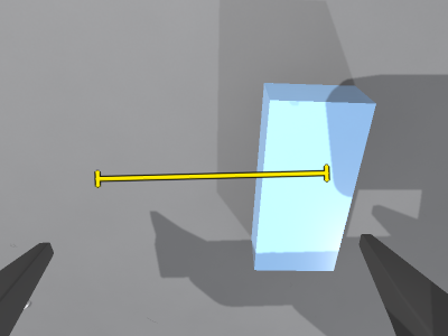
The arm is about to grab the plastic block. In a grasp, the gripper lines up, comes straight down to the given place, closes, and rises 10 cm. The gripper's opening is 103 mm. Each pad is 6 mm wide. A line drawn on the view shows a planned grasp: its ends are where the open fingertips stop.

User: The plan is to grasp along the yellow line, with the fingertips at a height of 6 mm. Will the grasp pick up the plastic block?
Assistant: No
